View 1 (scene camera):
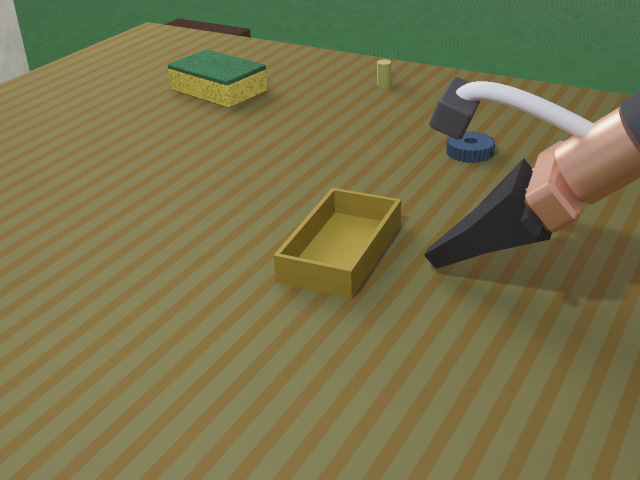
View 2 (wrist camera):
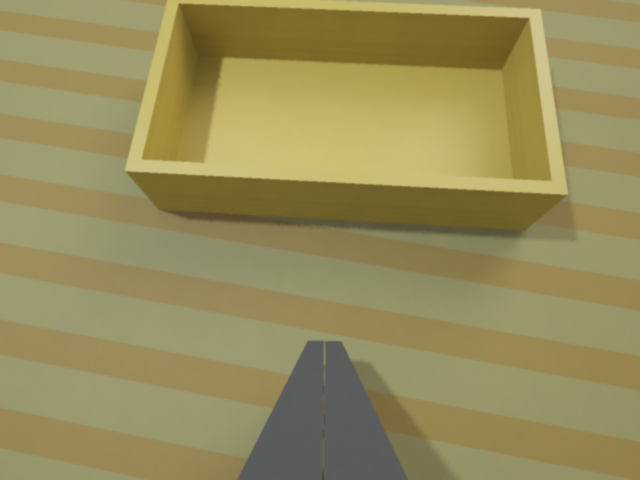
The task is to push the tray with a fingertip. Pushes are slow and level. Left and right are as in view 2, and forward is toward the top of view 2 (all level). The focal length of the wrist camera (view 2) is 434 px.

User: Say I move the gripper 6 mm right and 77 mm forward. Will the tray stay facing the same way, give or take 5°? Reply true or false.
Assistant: true
